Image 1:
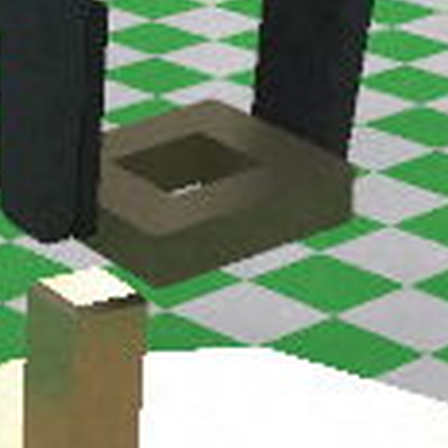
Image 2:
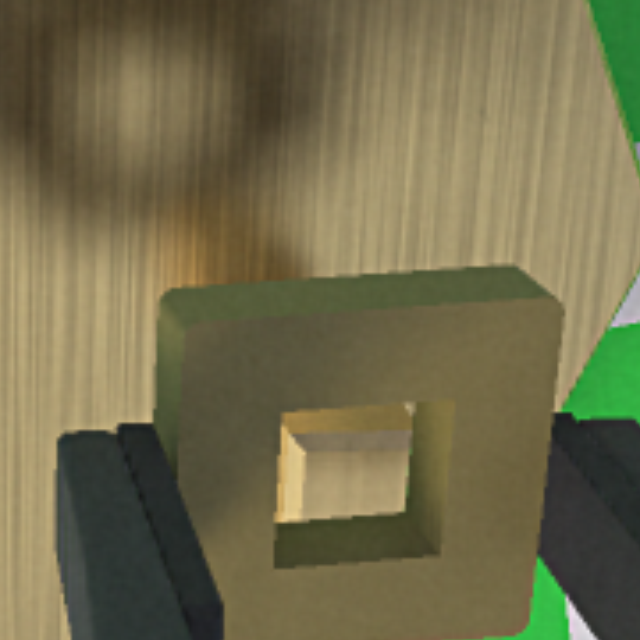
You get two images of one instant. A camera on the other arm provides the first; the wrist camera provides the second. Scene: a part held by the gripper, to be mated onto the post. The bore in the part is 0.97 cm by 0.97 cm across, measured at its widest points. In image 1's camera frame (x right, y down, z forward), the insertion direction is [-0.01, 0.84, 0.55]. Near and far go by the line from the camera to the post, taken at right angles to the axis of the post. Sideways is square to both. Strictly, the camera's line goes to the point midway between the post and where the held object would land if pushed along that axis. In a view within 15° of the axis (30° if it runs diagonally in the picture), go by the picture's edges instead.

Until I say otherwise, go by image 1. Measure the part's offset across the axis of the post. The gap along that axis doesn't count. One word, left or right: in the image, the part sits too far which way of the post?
right
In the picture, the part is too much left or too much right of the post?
Too much right
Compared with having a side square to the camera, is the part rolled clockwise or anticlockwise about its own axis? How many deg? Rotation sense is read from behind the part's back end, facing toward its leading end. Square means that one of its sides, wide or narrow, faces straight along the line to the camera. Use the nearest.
35° anticlockwise
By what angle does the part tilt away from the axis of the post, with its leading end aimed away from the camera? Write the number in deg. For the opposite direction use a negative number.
4
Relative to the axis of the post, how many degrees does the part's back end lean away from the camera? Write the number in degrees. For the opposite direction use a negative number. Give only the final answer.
-4
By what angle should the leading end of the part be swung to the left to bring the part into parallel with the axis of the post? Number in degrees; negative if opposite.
5
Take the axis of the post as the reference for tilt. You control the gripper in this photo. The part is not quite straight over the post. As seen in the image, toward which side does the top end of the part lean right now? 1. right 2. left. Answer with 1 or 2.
2
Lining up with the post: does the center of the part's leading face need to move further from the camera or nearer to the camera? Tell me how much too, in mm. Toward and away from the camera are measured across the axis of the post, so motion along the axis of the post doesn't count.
4.3 mm further
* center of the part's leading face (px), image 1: [186, 215]
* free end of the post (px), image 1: [88, 286]
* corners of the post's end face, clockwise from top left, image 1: [40, 280], [98, 267], [137, 291], [78, 305]
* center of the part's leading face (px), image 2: [329, 444]
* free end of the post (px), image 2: [353, 496]
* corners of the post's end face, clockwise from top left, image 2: [305, 452], [409, 449], [401, 541], [298, 543]
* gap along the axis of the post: 9.0 mm
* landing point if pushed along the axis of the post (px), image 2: [292, 376]
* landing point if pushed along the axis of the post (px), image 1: [179, 309]
